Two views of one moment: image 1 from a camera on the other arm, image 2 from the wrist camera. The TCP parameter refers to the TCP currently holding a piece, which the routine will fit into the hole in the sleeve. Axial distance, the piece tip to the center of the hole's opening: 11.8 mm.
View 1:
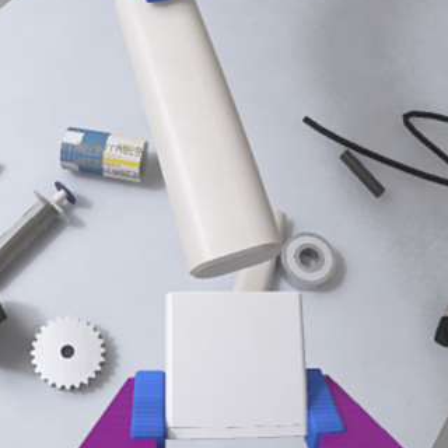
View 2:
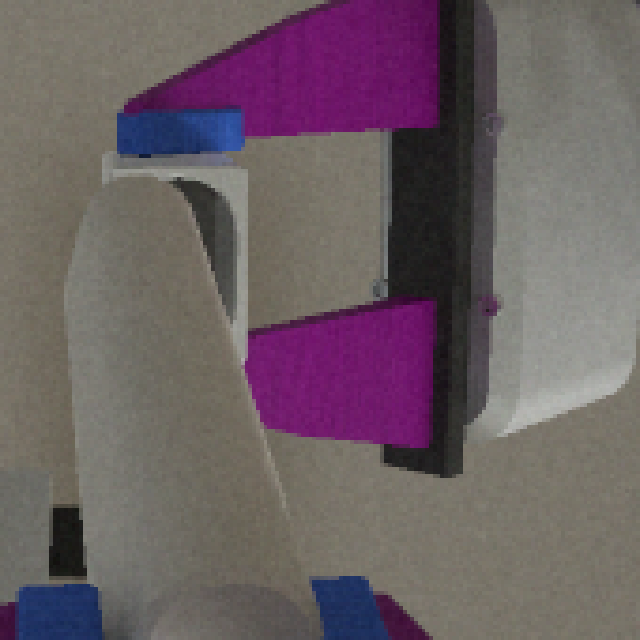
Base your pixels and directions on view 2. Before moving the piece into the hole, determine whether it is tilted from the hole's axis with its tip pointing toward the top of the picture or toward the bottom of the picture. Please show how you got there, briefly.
Tip at (128,257)
50 mm back along its center line: (163,441)
If it were straight, that would be at (152,327)
The difference has a component of 116.9 px toward the bottom of the picture
At about 9.76 px/mm, that's 116.9 / 9.76 = 12.0 mm
Its back end leans asin(12.0 / 50) = 14° that way, so its tip points toward the top of the picture
=> Up
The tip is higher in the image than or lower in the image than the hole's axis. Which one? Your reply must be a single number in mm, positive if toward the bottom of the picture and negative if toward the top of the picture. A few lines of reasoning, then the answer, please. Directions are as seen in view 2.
Tip at (128,257), hole at (178,267)
Gap along the axis ≈ 11.8 mm
Pushed straight in, it lands at (123,245)
Its miss has a component of 21.9 px toward the top of the picture
Scale that way ≈ 7.1 px/mm
Offset = 21.9 / 7.1 = 3.1 mm
=> -3.1
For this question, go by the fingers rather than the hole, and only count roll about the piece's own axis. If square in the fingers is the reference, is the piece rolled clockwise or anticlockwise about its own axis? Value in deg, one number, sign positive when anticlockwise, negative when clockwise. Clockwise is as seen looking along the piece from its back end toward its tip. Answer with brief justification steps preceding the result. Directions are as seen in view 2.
Across its tip, its midline runs from (81,247) to (174,267)
Square in the fingers, that would run from (79,258) to (176,257)
So it's rolled about 14° clockwise
=> -14
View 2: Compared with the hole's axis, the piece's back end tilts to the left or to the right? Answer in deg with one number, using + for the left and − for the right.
-2
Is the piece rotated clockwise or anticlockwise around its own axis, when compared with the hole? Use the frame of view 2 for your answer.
Clockwise
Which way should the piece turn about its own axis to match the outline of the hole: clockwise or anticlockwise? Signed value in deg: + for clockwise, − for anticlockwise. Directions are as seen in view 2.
-15
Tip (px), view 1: (238,264)
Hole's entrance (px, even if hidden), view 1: (230,303)
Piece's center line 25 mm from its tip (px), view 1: (210,173)
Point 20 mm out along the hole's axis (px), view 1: (227,220)
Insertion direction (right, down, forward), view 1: [0.00, 0.95, -0.30]
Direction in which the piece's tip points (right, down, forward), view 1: [0.24, 0.93, -0.27]
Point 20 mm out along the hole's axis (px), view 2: (191,290)
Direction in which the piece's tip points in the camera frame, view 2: [-0.01, -0.39, 0.92]
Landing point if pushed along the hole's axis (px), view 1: (239,311)
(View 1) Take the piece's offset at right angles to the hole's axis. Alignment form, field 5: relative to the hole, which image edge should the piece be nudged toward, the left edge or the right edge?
Left edge
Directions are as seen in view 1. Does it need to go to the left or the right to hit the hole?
left
